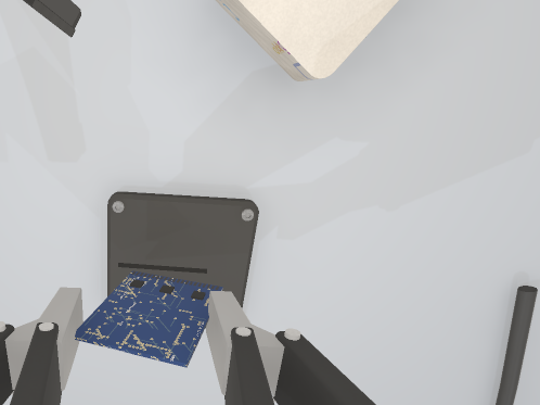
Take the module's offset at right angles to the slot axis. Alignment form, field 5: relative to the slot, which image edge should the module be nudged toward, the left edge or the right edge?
Left edge
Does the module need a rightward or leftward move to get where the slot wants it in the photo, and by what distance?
Leftward, 7.0 mm
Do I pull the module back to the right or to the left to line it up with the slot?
left
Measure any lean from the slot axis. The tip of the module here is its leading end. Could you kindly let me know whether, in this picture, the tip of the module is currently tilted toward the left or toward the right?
The tip is tilted toward the right.
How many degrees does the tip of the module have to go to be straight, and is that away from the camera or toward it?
3.7°, away from the camera
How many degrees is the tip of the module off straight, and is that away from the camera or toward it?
3.7°, toward the camera
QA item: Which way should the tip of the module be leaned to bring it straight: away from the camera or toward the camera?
The tip should be leaned 3.7° away from the camera.
